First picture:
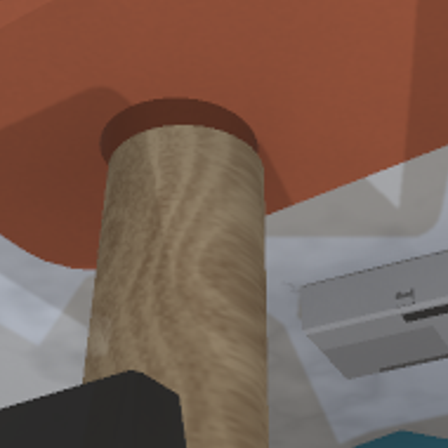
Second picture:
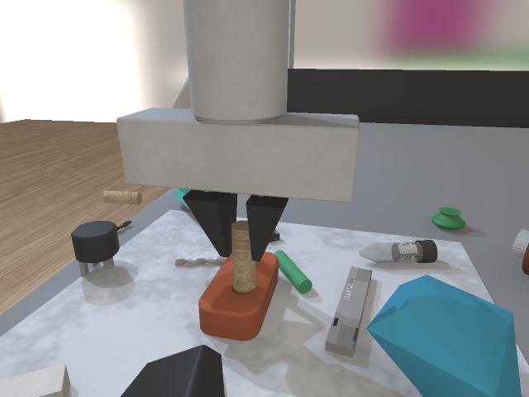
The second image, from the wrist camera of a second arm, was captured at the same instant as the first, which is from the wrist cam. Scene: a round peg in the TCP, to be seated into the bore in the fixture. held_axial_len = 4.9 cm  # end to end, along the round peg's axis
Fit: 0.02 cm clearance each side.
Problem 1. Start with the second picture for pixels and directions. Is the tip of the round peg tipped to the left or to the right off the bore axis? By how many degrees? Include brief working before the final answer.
Tip at [244, 285]
30 mm back along its center line: [243, 249]
If it were straight, that would be at [243, 249]
The difference has a component of 0.0 px to the left
At about 1.42 px/mm, that's 0.0 / 1.42 = 0.0 mm
Its back end leans asin(0.0 / 30) = 0° that way
Answer: 0°
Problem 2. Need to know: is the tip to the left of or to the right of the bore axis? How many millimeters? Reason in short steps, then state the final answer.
Tip at [244, 285], bore at [242, 288]
Gap along the axis ≈ 2.4 mm
Pushed straight in, it lands at [244, 288]
Its miss has a component of 1.9 px to the right
Scale that way ≈ 1.36 px/mm
Offset = 1.9 / 1.36 = 1.4 mm
Answer: right, 1.4 mm
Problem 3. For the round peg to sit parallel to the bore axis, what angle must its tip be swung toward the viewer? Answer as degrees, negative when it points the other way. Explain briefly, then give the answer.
If it were straight, the round peg would be seen about 56° from end-on
It's seen about 56° from end-on
Its back end leans 56 - 56 = 0°
Answer: 0
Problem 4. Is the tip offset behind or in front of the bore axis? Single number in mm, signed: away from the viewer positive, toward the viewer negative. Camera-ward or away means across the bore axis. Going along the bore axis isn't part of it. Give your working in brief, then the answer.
The second picture: tip at [244, 285], bore at [242, 288]
The first picture: tip at [186, 173], bore at [178, 148]
Let g be the gap along the axis, d the offset away from the second picture's camera, and s the offset to the right in the second picture
s ≈ 1.4 mm
In the second picture it looks 1.7 mm out along the axis: 0.82 g + 0.57 d = 1.7
In the first picture it looks 2.6 mm out along the axis: 0.81 g - 0.49 d + 0.33 s = 2.6
Solving: g = 2.4 mm, d = -0.4 mm
Answer: -0.4
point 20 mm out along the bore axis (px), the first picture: [168, 327]
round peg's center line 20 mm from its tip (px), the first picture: [176, 358]
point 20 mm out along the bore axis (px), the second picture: [242, 264]
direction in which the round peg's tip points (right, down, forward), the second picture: [-0.01, 0.94, 0.35]
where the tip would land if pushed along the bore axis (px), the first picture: [187, 154]
